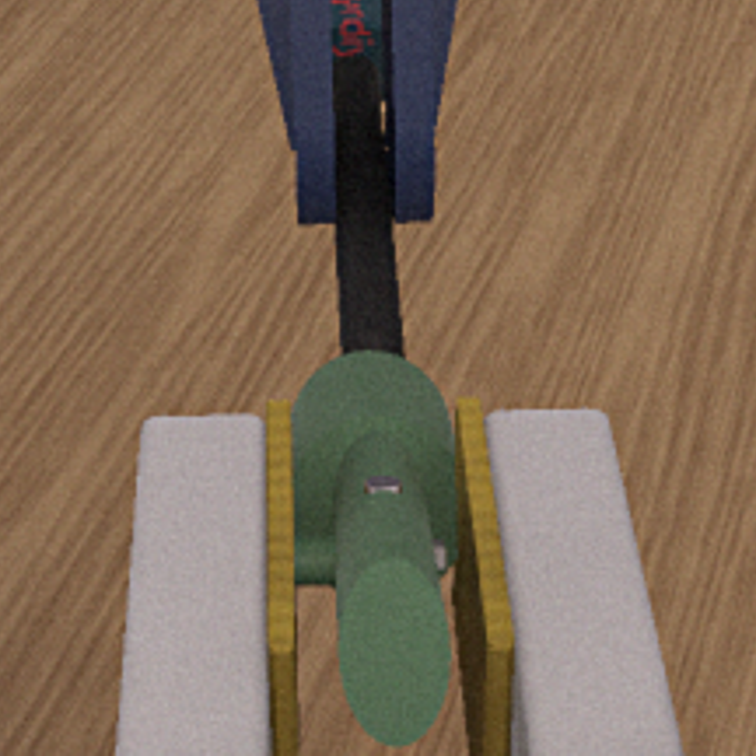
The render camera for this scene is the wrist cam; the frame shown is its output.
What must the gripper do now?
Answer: Tilt the held part's back end 29° further from the camera, pivoting on its leading end. Shift the held part 0.08 cm to the right and 1.95 cm further from the camera. Then push it straight on.
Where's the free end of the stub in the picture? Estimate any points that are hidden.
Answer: [374, 369]
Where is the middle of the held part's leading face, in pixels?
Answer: [370, 432]
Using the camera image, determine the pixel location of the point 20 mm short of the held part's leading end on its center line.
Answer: [379, 518]
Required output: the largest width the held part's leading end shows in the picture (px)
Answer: 166
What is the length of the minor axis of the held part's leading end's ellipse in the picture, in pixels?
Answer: 161
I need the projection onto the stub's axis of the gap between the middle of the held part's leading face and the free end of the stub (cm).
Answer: 2.66
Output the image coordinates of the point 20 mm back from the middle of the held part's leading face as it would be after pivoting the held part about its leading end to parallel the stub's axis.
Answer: [383, 634]
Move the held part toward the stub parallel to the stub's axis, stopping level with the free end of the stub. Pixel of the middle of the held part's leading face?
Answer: [356, 224]
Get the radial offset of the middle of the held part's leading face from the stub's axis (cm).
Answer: 1.96
